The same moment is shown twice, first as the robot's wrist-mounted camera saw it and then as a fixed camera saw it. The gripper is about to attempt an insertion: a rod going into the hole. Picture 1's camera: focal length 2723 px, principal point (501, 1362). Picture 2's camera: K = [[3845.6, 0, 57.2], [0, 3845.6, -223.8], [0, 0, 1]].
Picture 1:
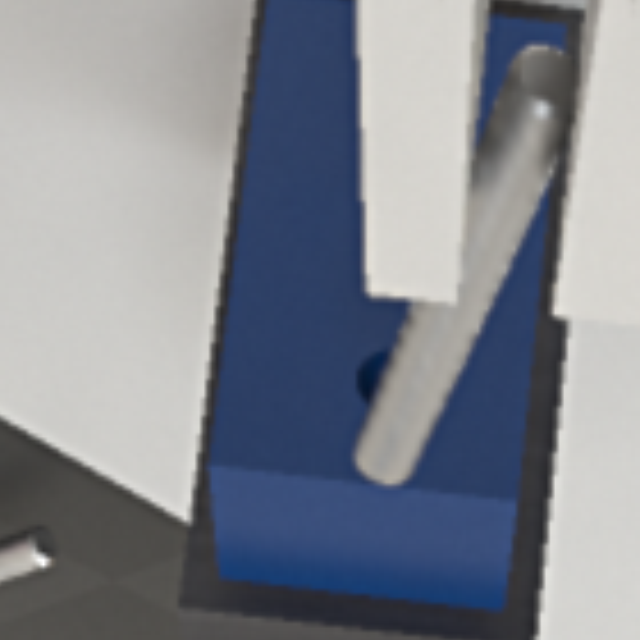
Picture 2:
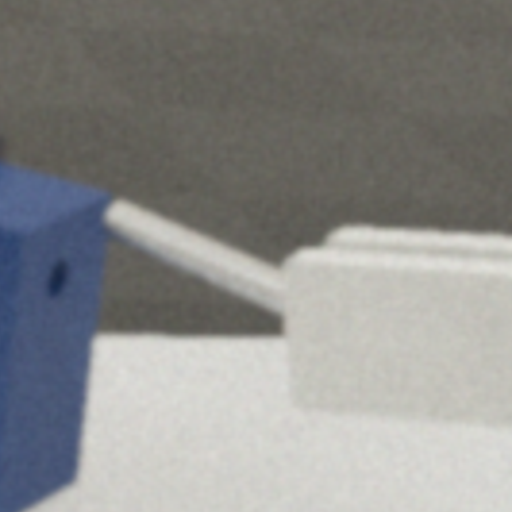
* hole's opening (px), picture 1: (390, 381)
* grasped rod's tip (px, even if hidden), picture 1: (383, 457)
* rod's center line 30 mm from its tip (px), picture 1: (503, 183)
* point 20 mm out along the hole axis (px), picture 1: (395, 210)
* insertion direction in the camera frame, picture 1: [-0.06, 0.18, 0.98]
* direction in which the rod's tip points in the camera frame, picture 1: [-0.27, 0.20, 0.94]
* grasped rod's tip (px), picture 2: (113, 218)
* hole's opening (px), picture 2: (57, 278)
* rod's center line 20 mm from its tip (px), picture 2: (245, 276)
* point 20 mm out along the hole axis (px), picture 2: (207, 322)
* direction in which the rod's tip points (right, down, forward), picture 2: [-0.74, -0.26, 0.62]
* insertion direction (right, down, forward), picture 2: [-0.87, -0.19, 0.46]
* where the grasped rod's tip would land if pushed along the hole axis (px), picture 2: (64, 204)
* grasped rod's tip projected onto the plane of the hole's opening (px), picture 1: (382, 505)
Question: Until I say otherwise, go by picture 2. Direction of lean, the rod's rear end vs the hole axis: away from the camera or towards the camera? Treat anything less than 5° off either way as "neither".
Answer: towards
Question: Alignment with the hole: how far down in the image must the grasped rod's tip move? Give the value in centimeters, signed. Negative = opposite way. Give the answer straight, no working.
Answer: 0.9
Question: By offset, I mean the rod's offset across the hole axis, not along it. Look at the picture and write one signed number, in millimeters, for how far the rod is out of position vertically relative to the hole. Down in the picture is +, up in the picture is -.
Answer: -9 mm
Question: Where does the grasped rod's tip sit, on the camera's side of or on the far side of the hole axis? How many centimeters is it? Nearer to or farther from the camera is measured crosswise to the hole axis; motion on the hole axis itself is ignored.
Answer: camera's side, 0.4 cm
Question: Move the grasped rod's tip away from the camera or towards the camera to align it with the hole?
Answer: away
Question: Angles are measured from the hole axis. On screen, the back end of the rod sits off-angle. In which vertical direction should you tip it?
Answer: Up
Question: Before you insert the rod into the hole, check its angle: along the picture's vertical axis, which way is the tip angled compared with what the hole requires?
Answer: Up
